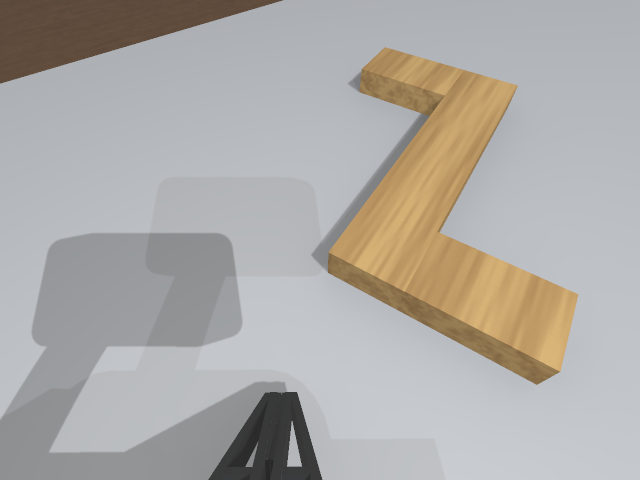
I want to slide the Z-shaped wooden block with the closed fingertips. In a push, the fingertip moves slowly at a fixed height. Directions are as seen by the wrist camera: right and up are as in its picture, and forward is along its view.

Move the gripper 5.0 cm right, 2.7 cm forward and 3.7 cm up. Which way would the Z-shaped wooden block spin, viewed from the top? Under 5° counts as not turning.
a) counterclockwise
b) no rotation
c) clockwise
a

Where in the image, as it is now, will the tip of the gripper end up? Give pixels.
(440, 254)

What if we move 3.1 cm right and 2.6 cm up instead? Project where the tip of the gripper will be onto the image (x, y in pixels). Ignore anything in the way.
(402, 300)

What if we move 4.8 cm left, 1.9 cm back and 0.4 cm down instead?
(37, 465)
